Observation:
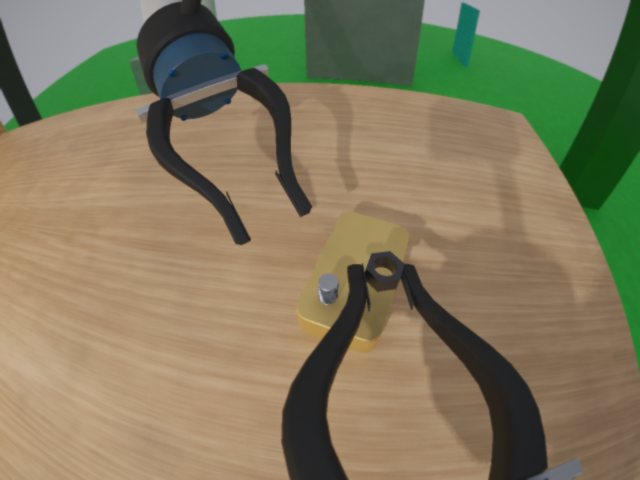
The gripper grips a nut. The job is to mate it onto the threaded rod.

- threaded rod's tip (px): [328, 281]
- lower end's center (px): [382, 276]
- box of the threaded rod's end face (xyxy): [318, 273, 338, 290]
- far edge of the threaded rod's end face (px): [330, 273]
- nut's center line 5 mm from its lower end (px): [384, 270]
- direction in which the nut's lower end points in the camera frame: [-0.02, 0.64, 0.77]
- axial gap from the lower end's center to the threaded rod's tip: 3.3 mm
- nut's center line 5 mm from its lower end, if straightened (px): [384, 270]
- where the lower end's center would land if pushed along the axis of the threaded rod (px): [381, 280]
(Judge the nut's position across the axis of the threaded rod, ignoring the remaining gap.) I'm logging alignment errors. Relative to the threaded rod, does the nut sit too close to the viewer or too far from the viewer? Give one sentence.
It sits too far from the viewer.
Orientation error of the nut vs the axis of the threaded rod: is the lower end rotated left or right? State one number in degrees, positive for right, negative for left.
-1
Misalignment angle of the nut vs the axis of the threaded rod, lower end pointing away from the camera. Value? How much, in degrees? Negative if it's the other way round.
-3
